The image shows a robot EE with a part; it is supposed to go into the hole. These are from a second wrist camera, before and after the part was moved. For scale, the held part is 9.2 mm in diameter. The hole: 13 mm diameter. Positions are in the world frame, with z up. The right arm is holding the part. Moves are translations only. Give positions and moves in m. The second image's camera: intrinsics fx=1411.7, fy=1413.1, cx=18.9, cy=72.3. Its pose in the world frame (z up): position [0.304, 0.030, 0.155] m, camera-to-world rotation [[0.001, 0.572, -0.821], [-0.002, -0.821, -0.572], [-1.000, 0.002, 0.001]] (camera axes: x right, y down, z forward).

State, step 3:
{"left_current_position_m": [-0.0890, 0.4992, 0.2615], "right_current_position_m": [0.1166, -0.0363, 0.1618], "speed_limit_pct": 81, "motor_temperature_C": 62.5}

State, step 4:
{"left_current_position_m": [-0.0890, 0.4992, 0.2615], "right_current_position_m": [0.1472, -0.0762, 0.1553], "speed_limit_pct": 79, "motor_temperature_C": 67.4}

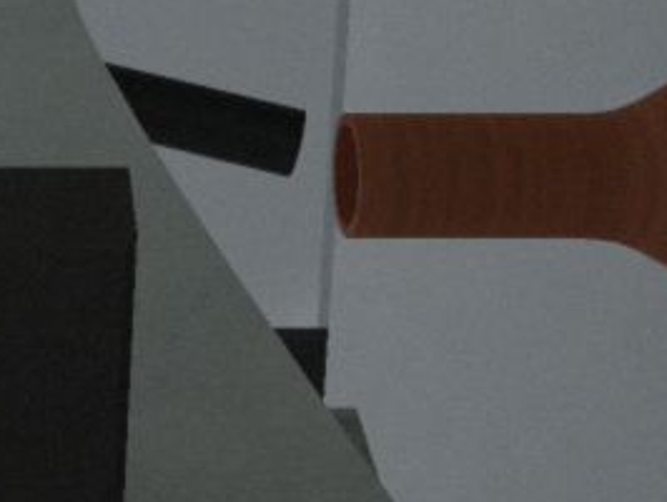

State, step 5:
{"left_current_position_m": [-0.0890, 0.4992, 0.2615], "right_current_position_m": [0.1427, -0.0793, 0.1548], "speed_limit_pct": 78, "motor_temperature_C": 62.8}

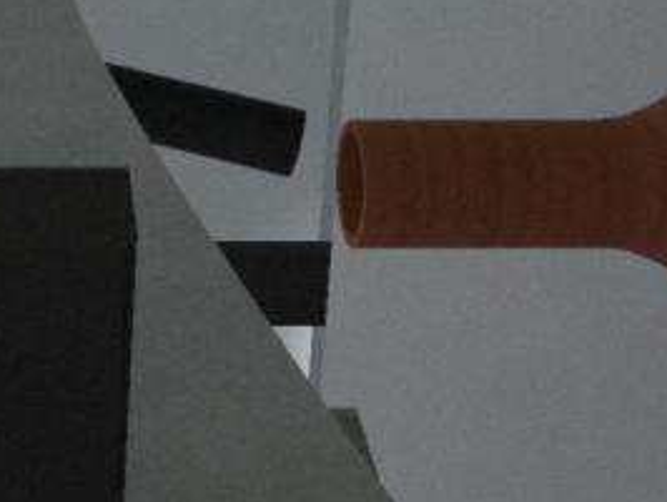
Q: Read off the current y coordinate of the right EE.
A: -0.0793 m

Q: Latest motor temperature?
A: 62.8 C

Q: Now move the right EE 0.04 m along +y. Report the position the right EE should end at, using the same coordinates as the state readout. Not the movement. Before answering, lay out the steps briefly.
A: Now at [0.1427, -0.0793, 0.1548]
Move by [0.0000, 0.0400, 0.0000]
x: 0.1427 + 0.0000 = 0.1427
y: -0.0793 + 0.0400 = -0.0393
z: 0.1548 + 0.0000 = 0.1548
Final answer: [0.1427, -0.0393, 0.1548]
